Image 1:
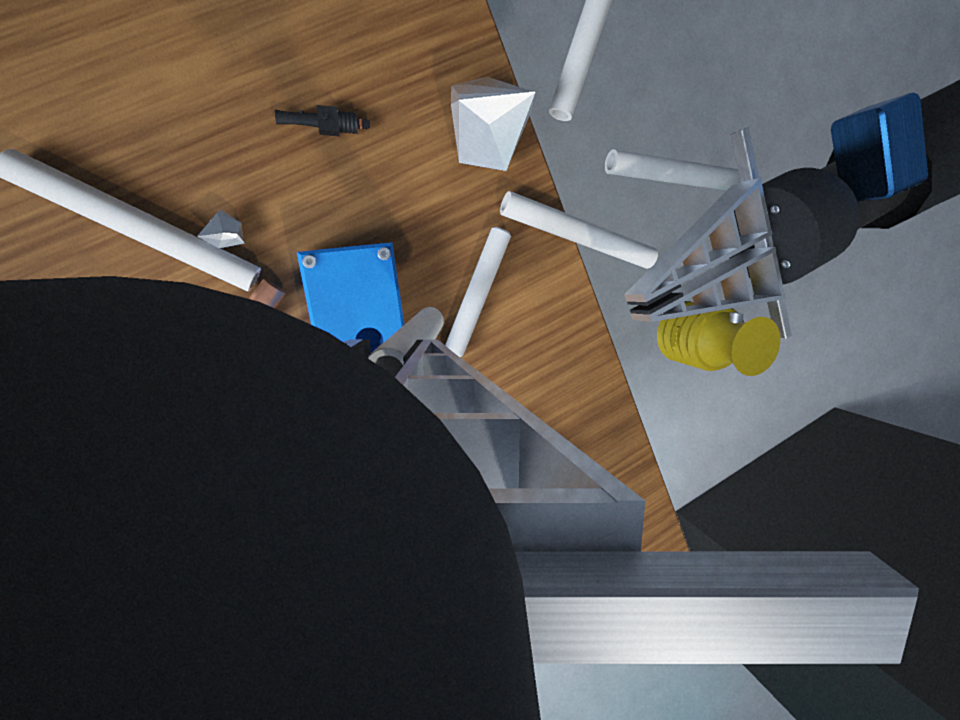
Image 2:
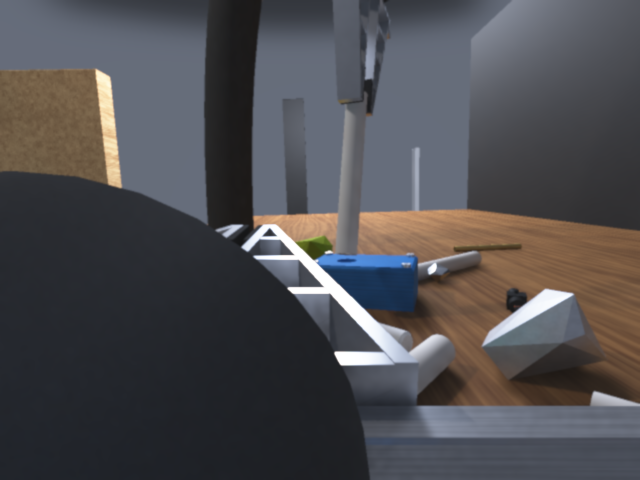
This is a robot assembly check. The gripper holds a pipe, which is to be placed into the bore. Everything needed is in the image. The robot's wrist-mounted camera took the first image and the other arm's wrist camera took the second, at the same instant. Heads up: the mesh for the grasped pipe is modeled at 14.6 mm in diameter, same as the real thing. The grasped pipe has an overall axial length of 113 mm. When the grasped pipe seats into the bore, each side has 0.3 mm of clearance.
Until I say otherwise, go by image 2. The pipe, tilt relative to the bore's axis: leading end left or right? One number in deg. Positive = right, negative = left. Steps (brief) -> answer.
Leading end at [346, 254]
50 mm back along its center line: [351, 181]
If it were straight, that would be at [344, 178]
The difference has a component of 6.7 px right
At about 1.51 px/mm, that's 6.7 / 1.51 = 4.4 mm
Its rear end leans asin(4.4 / 50) = 5° that way, so its leading end points left
Answer: -5
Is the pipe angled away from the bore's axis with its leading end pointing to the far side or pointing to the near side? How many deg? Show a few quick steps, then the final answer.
If it were straight, the pipe would be seen about 80° from end-on
It's seen about 95° from end-on
Its rear end leans 95 - 80 = 15° to the far side, so its leading end points to the near side
Answer: 15° to the near side
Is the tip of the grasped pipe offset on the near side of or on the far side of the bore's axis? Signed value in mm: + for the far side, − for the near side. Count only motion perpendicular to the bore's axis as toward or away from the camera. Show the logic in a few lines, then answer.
Leading end at [346, 254], bore at [346, 260]
Gap along the axis ≈ 10.9 mm
Pushed straight in, it lands at [346, 270]
Its miss has a component of 9.8 px to the near side
Scale that way ≈ 0.29 px/mm
Offset = 9.8 / 0.29 = 33.8 mm
Answer: -33.8
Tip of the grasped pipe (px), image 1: [430, 320]
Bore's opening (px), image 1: [369, 340]
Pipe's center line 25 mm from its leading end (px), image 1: [424, 327]
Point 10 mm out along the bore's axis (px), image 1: [370, 344]
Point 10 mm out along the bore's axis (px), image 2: [346, 247]
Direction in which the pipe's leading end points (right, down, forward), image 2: [-0.07, 0.99, -0.11]
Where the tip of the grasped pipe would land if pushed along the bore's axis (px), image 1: [427, 318]
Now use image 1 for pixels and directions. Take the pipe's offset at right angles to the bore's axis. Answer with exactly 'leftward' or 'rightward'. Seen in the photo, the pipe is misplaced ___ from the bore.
rightward
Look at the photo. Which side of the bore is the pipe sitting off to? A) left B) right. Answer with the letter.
B
